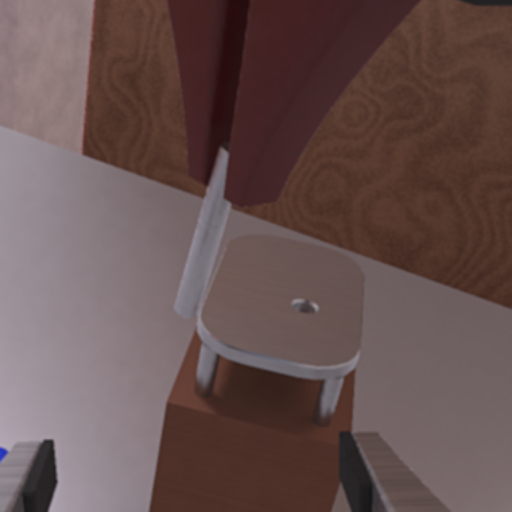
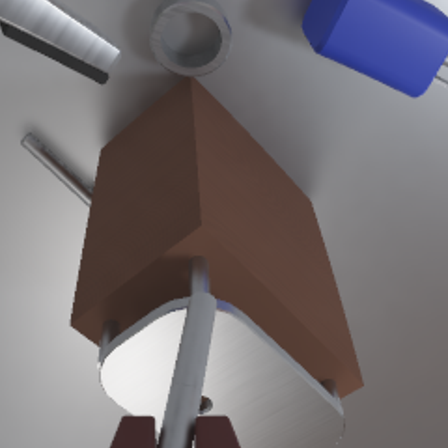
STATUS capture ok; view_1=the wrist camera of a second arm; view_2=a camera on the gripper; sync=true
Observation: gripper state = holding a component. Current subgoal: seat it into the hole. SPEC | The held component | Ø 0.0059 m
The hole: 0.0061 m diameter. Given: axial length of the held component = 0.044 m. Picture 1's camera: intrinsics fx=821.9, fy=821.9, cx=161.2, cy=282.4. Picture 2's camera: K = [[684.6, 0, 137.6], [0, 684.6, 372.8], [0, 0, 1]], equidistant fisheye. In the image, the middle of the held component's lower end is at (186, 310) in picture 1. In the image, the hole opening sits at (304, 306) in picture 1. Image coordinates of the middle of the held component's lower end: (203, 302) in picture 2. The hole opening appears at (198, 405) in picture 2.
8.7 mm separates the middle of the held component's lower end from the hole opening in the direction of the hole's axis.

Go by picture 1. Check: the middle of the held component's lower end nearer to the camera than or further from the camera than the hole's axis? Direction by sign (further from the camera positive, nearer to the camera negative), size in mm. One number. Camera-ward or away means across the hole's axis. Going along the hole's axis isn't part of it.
-29.7
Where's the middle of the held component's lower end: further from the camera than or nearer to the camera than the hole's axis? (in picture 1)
nearer
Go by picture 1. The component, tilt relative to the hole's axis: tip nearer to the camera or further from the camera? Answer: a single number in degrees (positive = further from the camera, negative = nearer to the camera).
6
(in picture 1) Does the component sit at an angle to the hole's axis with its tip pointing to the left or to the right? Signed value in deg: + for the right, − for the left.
-6
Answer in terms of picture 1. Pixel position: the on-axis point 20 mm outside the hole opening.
(321, 239)
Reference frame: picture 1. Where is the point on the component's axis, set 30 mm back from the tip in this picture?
(217, 204)
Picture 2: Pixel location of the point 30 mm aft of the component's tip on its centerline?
(182, 409)
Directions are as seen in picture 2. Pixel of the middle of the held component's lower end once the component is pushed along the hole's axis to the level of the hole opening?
(201, 276)
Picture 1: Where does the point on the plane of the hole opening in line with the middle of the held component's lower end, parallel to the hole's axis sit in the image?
(181, 341)
